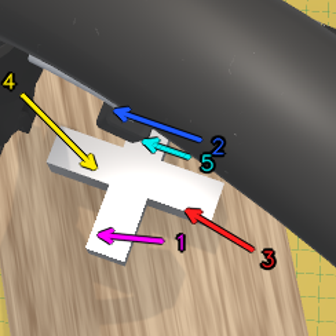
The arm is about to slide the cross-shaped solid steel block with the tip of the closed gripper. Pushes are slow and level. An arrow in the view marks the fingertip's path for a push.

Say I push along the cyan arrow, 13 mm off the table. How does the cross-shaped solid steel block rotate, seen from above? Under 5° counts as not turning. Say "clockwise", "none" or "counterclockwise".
counterclockwise
